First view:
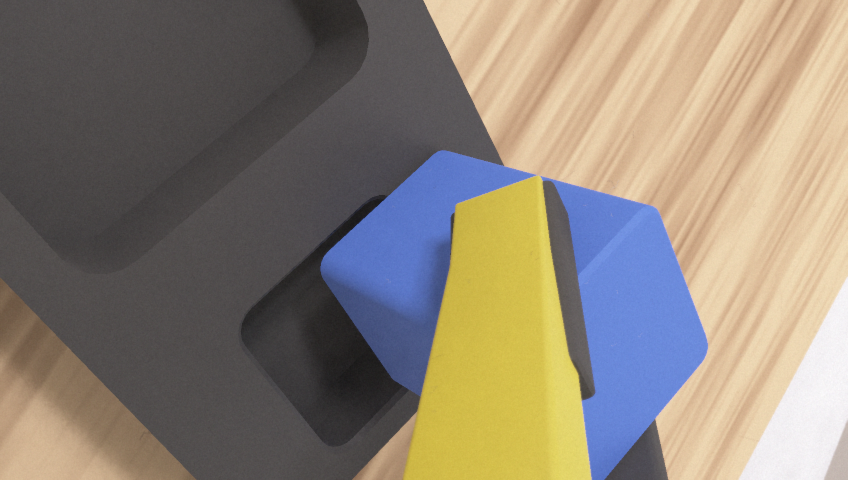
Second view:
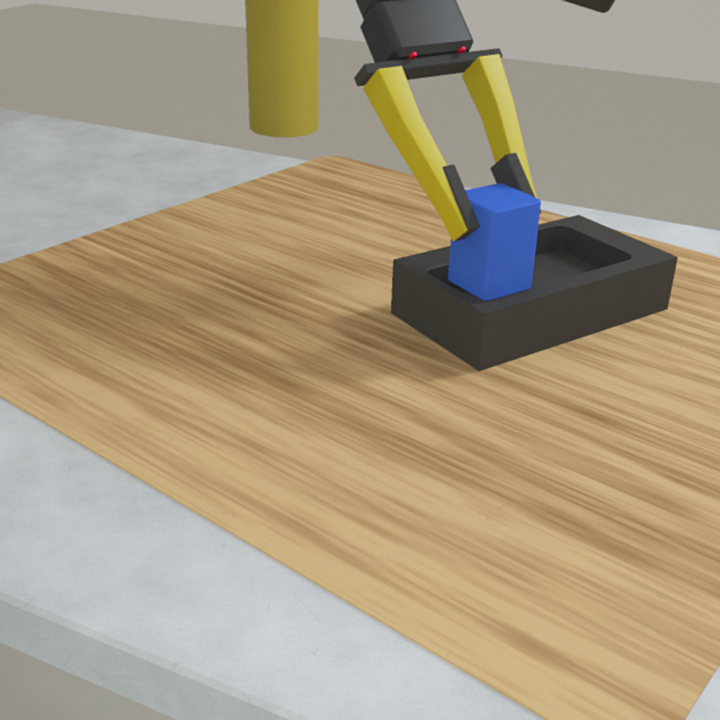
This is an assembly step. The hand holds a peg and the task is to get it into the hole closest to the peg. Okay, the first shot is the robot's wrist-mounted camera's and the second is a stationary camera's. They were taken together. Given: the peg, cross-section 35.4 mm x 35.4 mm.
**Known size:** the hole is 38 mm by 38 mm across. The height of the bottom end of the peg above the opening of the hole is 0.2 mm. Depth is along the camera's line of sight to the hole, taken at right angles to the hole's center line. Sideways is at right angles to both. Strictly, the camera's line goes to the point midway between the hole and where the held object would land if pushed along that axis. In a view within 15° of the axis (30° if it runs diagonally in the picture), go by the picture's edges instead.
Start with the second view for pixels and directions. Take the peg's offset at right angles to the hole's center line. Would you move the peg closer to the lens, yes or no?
No
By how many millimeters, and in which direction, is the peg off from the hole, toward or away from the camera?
12 mm toward the camera
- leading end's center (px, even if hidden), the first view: (419, 267)
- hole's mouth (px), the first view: (360, 327)
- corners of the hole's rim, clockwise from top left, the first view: (232, 329), (385, 189), (466, 325), (337, 458)
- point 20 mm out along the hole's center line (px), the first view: (423, 362)
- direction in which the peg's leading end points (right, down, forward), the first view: [-0.60, -0.24, 0.76]
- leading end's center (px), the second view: (489, 284)
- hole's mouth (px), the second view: (469, 274)
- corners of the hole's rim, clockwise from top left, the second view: (423, 269), (474, 256), (516, 279), (464, 293)
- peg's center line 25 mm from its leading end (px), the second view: (493, 242)
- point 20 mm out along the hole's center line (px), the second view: (472, 242)
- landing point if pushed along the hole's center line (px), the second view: (489, 284)
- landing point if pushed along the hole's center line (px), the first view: (419, 267)
